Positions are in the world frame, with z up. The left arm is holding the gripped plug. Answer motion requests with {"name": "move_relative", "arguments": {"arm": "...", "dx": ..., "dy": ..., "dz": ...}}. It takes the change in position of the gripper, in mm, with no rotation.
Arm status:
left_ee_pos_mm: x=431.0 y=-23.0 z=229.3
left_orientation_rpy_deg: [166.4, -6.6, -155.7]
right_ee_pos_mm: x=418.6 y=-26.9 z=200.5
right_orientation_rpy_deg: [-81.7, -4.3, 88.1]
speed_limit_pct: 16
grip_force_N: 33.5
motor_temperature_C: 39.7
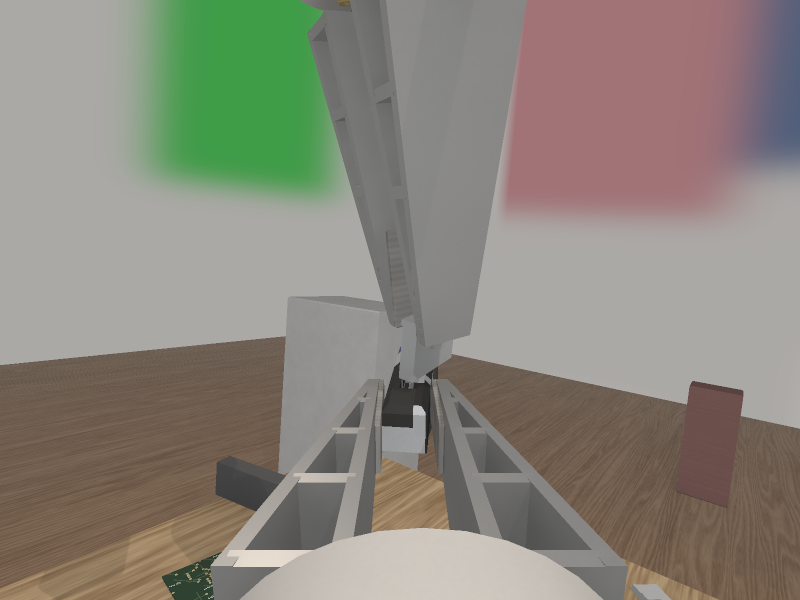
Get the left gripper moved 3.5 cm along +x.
{"name": "move_relative", "arguments": {"arm": "left", "dx": 35.0, "dy": 0.0, "dz": 0.0}}
